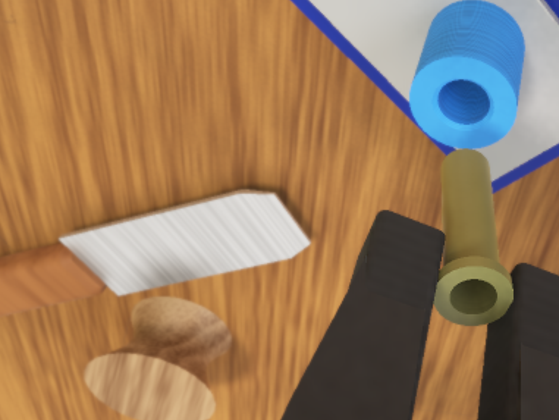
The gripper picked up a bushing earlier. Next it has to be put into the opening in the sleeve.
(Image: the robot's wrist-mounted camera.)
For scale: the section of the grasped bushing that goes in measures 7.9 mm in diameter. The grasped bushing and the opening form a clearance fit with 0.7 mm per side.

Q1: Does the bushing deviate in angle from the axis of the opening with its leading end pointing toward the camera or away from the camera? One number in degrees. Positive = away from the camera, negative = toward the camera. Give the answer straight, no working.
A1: 7
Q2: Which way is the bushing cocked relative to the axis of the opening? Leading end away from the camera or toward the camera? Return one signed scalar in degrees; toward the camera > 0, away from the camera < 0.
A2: -7
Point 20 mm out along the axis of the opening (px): [447, 177]
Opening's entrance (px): [463, 105]
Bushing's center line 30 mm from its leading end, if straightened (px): [438, 308]
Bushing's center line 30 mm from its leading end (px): [473, 293]
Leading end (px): [465, 169]
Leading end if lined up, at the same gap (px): [450, 160]
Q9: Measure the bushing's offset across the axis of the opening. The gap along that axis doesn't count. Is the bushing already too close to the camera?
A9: No
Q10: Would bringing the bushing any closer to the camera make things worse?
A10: No
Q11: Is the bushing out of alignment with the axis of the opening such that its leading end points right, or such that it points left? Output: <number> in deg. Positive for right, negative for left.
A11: -8
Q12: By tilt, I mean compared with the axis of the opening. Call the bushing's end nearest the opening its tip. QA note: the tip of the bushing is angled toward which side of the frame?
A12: Left
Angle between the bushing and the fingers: 8°
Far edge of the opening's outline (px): [458, 126]
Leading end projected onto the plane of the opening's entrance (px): [476, 113]
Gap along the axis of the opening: 15.7 mm
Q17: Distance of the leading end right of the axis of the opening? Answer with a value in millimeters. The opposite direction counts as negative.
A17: 2.6
